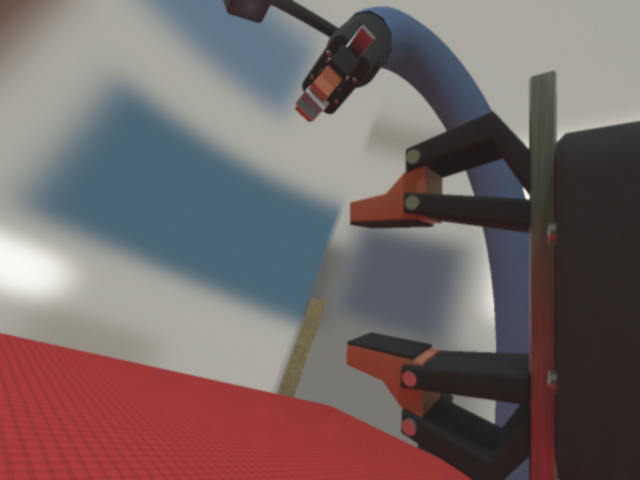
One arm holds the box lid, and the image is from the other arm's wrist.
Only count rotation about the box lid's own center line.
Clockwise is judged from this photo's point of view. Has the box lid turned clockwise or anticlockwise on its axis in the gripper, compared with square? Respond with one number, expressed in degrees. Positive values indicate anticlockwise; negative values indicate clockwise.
-3
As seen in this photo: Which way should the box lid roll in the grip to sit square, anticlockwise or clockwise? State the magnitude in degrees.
anticlockwise, 3 degrees
